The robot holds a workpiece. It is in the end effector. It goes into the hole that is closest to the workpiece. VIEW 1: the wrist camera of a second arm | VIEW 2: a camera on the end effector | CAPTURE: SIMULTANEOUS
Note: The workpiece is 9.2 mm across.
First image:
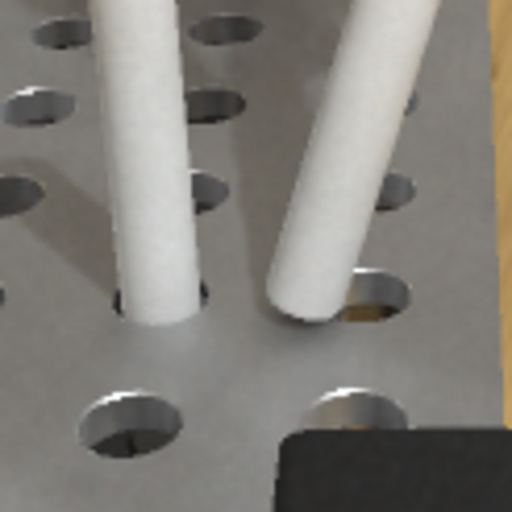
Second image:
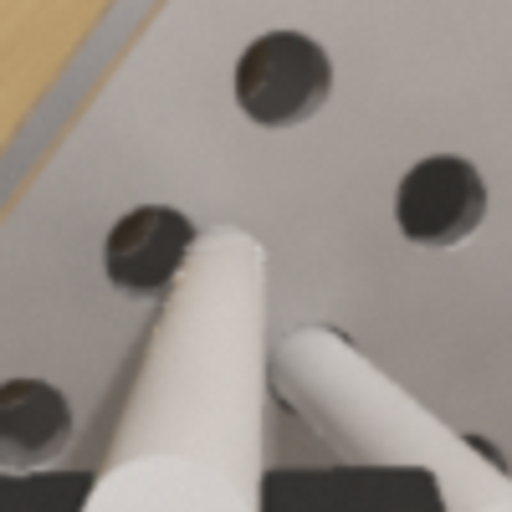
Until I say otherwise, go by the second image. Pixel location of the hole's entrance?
(153, 254)
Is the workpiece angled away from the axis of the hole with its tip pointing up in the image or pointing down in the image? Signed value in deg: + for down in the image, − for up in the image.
5
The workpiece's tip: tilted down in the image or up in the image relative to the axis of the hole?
Down
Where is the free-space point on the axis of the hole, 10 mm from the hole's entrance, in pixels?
(176, 278)
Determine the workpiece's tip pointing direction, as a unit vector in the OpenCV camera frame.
[0.19, -0.08, 0.98]
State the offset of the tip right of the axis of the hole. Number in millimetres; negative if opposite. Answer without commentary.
7.6
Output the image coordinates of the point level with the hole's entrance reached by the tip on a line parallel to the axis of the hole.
(220, 263)
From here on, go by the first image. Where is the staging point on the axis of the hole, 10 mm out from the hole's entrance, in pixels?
(361, 220)
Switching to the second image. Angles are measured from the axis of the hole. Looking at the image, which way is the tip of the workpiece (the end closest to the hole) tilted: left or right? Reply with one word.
right
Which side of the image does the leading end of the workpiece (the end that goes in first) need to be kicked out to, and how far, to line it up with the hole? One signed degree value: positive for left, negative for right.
19°
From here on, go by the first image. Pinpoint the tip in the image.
(302, 301)
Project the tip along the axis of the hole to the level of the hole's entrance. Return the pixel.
(303, 312)
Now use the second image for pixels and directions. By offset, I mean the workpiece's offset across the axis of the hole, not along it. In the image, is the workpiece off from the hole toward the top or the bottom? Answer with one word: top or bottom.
bottom
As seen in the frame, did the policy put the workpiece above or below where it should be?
Below
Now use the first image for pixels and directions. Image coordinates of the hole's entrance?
(364, 294)
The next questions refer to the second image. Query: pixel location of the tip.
(224, 266)
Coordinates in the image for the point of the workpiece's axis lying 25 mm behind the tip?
(214, 314)
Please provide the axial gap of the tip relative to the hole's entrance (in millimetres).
1.5
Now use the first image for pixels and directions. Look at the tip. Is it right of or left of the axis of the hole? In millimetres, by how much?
7.1 mm left
